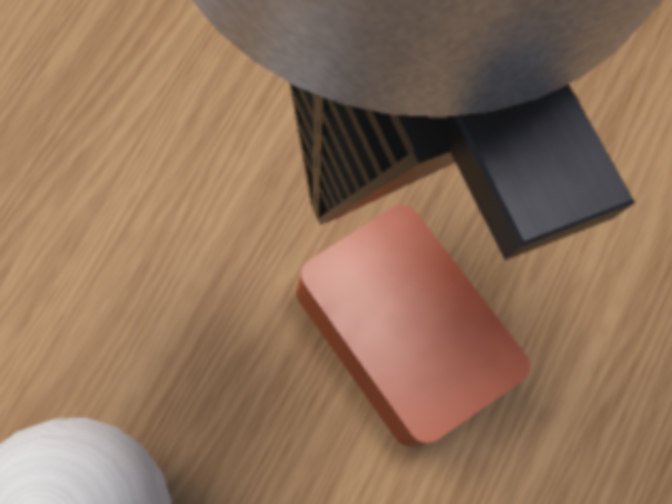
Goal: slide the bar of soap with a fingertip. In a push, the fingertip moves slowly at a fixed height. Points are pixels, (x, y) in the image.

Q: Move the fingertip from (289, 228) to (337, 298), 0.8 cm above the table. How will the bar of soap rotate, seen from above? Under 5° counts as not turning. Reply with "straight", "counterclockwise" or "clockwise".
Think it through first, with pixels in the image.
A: In the image, it goes mostly down.
The center of mass is at (405, 326). Projected to the push's height, it's at (402, 329).
The push's line passes left of the center of mass.
Pushing down, left of the center of mass, turns it counterclockwise.
Answer: counterclockwise
